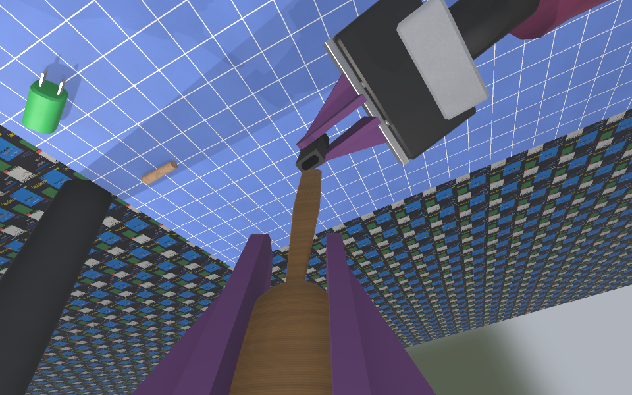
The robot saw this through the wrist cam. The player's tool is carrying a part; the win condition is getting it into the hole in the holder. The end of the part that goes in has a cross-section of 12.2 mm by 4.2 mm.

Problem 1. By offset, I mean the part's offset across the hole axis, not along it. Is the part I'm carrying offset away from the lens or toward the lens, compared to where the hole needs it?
It's offset toward the lens.
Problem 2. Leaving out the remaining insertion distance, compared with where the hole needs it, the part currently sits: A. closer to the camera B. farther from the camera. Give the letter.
A
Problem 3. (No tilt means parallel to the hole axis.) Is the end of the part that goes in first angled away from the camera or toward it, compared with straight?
away
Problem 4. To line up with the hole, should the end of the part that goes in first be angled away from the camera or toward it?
toward
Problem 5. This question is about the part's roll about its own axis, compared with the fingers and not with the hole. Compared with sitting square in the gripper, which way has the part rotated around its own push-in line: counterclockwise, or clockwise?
It has rotated counterclockwise, by 7 degrees.
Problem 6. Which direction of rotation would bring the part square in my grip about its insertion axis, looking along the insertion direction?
Clockwise
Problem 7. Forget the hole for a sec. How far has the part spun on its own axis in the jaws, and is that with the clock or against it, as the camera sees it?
7 degrees against the clock
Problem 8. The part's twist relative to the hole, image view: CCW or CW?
CW
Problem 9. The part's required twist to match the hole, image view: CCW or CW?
CCW
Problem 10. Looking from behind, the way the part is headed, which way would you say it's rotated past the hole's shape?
Clockwise.
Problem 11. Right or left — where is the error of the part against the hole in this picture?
Right
